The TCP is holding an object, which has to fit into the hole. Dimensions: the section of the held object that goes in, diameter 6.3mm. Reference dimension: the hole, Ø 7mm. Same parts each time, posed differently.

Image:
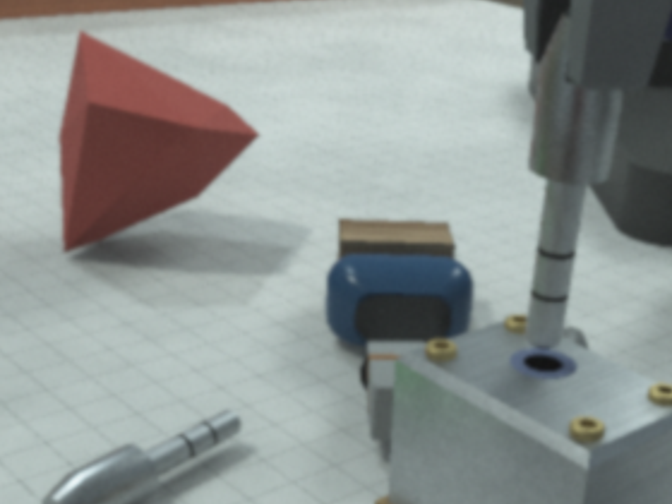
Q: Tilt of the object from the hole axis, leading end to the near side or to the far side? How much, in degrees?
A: far side, 2 deg

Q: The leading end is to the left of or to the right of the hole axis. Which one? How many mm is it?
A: left, 0.6 mm

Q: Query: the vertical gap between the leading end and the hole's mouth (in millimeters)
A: 3.1 mm

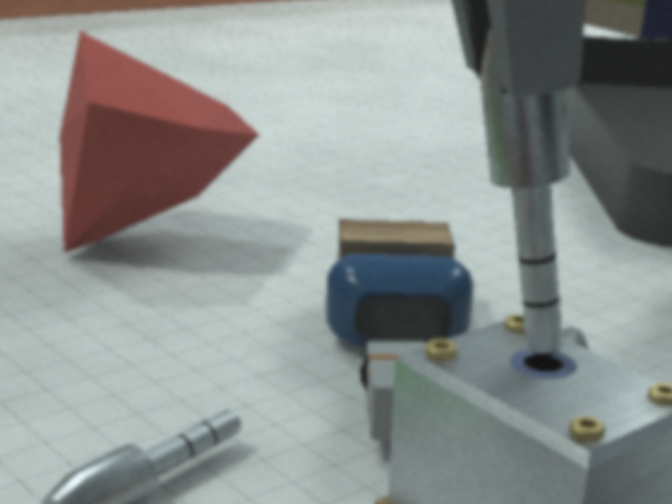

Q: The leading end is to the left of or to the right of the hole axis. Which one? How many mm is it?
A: right, 0.1 mm

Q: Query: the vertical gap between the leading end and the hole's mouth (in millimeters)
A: 1.5 mm

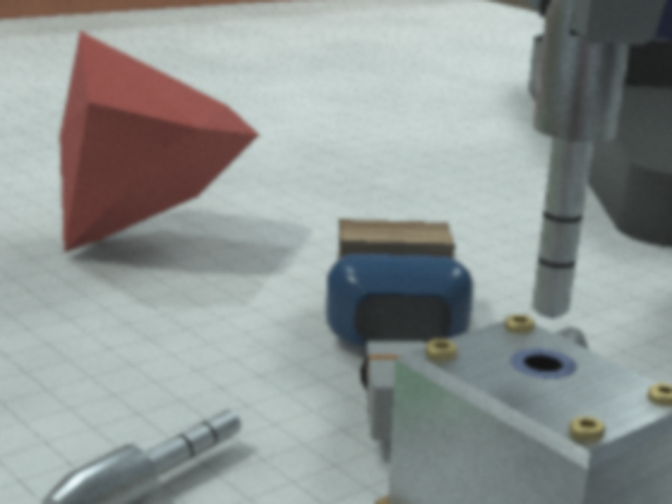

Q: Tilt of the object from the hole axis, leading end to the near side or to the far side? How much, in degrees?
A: 0 deg

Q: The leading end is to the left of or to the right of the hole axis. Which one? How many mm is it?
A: 0.0 mm

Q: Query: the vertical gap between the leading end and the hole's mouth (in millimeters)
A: 9.3 mm

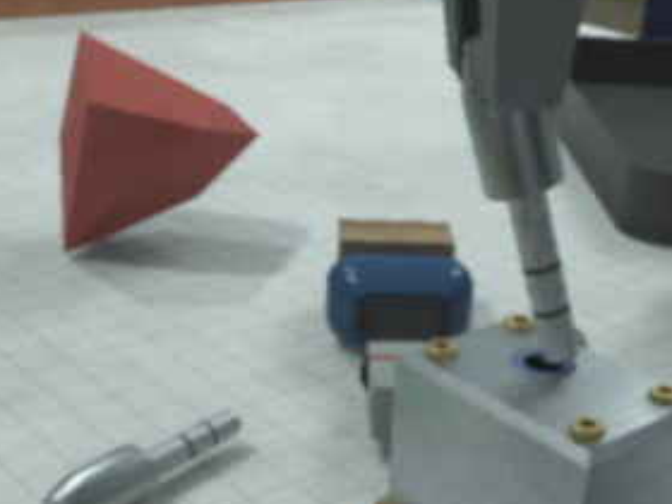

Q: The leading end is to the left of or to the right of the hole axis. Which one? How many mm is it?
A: right, 3.1 mm

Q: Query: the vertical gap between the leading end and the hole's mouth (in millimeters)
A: 2.1 mm
